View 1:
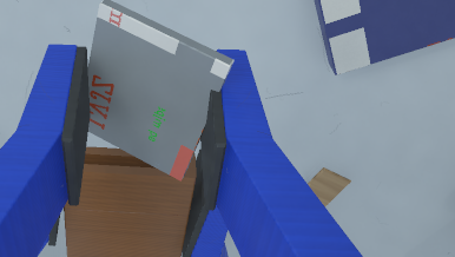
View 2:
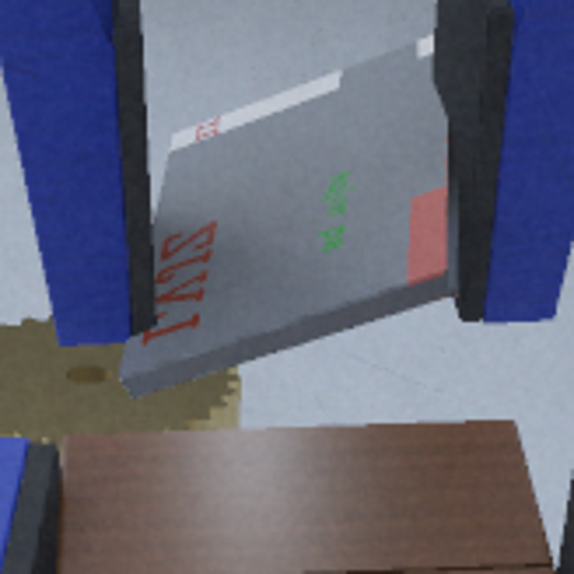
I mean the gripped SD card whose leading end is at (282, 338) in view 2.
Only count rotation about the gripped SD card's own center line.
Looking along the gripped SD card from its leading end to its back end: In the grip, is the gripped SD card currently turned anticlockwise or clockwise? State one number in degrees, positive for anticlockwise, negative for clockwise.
+25
